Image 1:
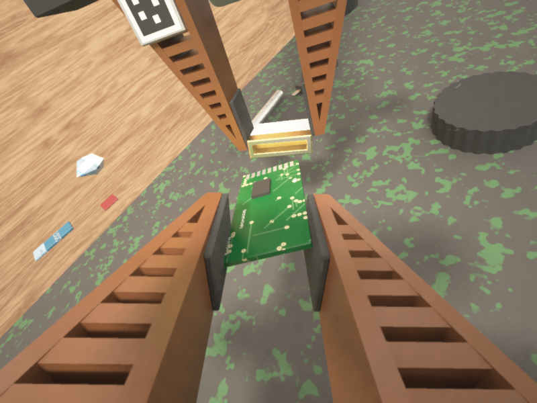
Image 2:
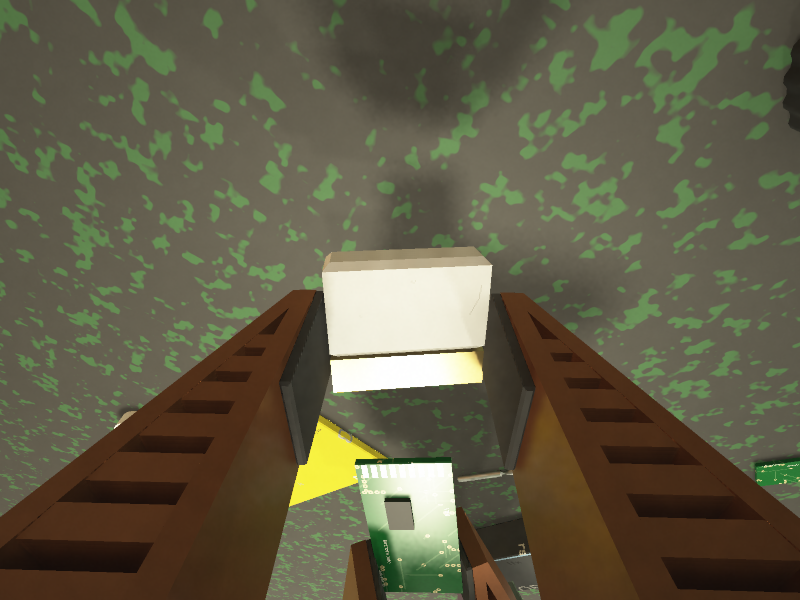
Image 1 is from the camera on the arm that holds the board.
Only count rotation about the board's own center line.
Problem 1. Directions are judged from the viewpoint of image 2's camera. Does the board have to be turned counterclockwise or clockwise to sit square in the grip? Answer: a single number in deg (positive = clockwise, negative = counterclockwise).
-19.6

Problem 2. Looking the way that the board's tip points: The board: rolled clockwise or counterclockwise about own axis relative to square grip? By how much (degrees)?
Counterclockwise, 19.6°

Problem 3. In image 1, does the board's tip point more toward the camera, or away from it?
Away

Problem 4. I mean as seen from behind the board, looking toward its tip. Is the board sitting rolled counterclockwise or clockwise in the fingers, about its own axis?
Counterclockwise

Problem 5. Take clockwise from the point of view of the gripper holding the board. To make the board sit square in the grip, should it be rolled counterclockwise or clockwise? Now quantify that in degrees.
Clockwise, 19.6°

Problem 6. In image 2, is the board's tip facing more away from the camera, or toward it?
Toward
